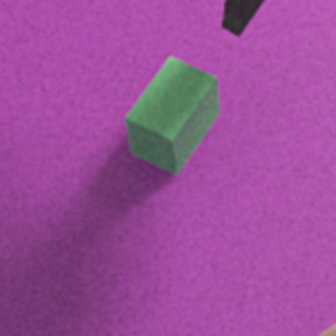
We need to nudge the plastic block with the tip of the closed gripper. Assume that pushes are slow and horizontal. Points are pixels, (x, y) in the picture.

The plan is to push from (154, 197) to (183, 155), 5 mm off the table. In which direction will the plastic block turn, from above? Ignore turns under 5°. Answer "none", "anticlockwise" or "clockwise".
anticlockwise
